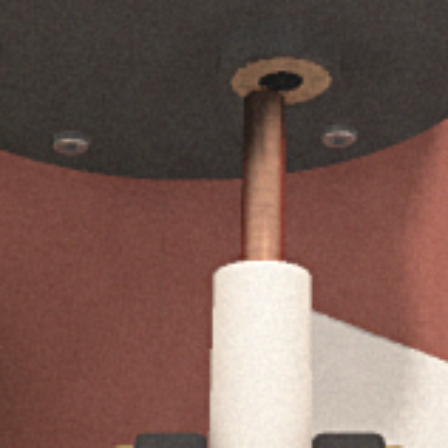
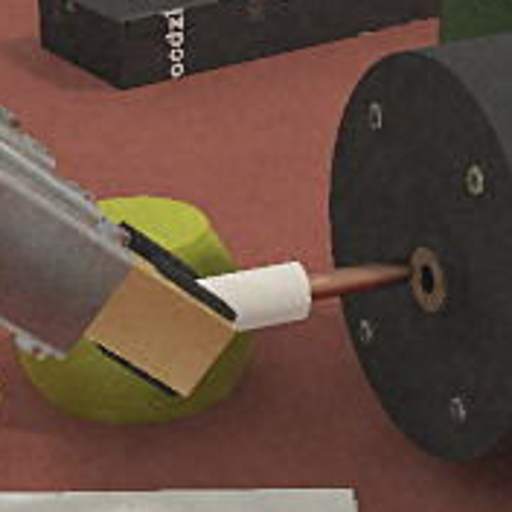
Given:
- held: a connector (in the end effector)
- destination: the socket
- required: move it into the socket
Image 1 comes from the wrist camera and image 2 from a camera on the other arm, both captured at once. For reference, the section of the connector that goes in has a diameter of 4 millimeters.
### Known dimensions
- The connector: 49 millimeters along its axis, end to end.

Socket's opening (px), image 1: [280, 81]
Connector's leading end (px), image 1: [264, 93]
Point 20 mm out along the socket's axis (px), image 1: [288, 281]
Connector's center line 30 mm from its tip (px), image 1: [260, 419]
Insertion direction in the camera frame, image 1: [-0.04, -0.82, 0.57]
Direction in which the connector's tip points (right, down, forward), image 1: [0.00, -0.82, 0.57]
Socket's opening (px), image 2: [427, 279]
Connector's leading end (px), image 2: [410, 268]
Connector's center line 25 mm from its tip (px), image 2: [254, 298]
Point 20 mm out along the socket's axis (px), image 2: [305, 304]
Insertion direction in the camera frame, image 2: [0.95, -0.23, 0.22]
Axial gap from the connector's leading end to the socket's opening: 2 mm
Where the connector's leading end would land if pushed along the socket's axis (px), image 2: [422, 266]
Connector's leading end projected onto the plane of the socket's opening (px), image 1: [263, 75]

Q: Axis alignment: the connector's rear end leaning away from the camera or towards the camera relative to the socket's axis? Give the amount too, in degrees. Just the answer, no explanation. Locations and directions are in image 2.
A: Away, 2°

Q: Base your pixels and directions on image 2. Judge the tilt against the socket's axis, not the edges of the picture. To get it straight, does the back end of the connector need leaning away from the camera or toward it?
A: Toward the camera

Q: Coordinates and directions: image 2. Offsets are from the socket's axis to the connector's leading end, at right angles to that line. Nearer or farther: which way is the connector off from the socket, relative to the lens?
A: Farther

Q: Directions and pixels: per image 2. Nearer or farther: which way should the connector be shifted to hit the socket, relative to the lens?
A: Nearer

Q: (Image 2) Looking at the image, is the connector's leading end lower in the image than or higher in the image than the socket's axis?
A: Higher

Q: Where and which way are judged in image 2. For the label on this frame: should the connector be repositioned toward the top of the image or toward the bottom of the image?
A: Bottom
